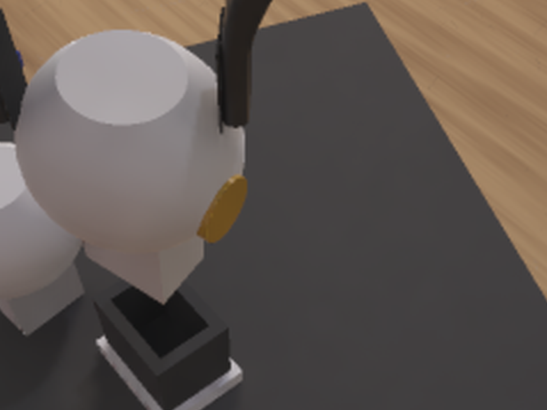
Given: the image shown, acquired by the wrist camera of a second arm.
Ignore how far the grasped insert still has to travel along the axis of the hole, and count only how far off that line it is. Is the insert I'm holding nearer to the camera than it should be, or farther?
It's farther than it should be.
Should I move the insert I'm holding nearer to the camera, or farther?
I should move it nearer.
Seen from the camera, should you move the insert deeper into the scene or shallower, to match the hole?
Shallower
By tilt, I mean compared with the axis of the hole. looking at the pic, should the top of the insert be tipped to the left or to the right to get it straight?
left
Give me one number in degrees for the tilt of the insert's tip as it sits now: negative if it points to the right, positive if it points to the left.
+3°
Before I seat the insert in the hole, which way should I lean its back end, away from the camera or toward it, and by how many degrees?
Away from the camera, by 3 degrees.
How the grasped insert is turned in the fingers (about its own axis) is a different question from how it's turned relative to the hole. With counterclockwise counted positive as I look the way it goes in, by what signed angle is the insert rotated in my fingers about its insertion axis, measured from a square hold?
-31°
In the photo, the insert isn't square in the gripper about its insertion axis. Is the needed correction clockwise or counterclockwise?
Counterclockwise
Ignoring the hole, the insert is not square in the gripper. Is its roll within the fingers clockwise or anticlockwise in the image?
Clockwise
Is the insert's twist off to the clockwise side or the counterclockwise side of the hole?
counterclockwise
